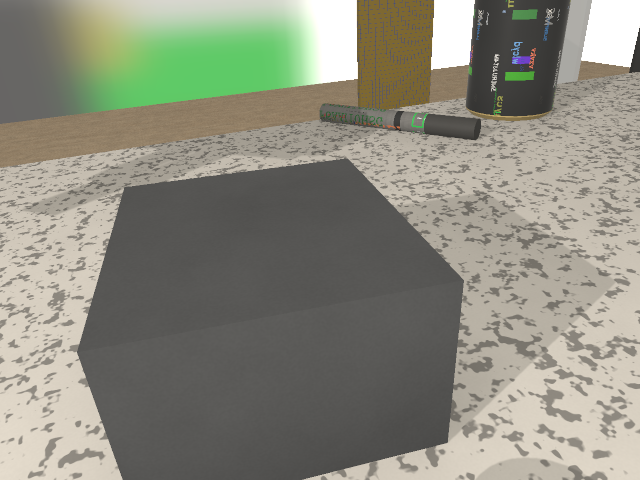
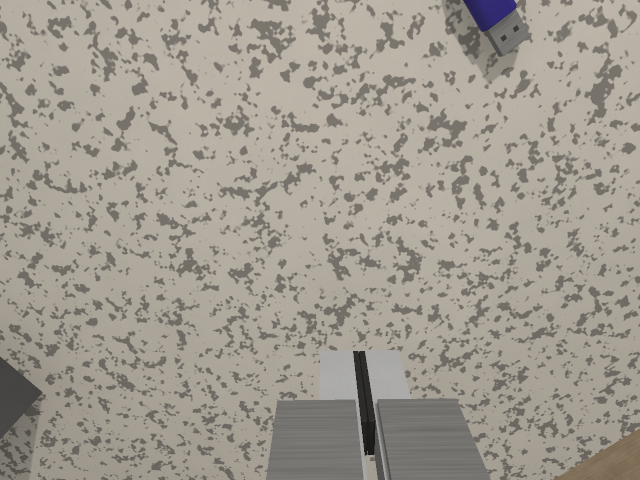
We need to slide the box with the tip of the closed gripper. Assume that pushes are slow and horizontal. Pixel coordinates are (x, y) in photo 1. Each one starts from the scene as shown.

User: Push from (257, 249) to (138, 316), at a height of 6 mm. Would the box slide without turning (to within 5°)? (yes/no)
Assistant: no

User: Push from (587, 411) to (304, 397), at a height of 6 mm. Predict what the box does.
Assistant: It slides, and turns clockwise by about 35° (seen from above).

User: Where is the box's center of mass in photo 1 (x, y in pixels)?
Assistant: (266, 299)

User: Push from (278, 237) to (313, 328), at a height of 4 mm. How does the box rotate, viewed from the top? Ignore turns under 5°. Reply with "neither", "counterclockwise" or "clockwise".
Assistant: clockwise

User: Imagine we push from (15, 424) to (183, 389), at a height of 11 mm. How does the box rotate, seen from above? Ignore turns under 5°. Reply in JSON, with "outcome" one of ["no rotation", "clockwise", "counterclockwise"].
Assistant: {"outcome": "counterclockwise"}

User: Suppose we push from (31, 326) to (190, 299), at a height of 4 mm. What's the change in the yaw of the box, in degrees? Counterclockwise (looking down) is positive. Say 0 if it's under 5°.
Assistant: -26
